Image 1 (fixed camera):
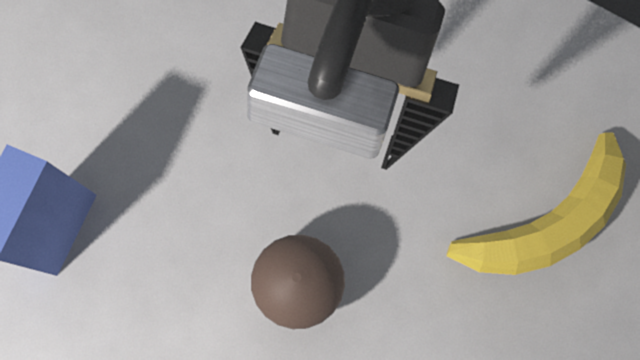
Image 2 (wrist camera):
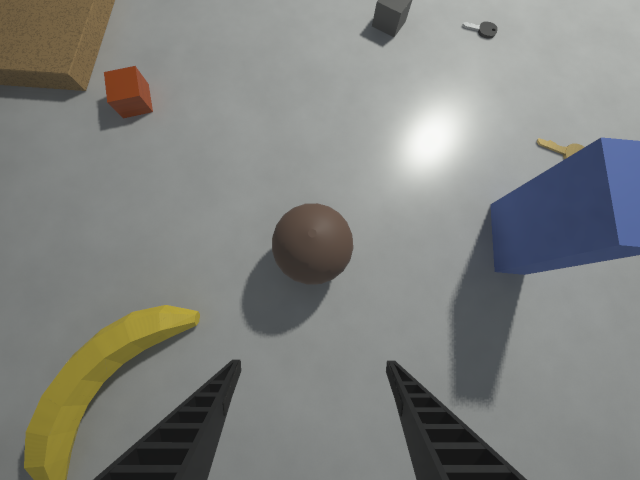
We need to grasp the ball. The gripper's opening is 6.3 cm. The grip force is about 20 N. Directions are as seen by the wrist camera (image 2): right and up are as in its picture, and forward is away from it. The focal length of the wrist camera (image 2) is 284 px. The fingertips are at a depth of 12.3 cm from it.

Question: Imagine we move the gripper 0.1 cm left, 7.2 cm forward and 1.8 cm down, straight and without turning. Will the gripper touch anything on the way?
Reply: No.
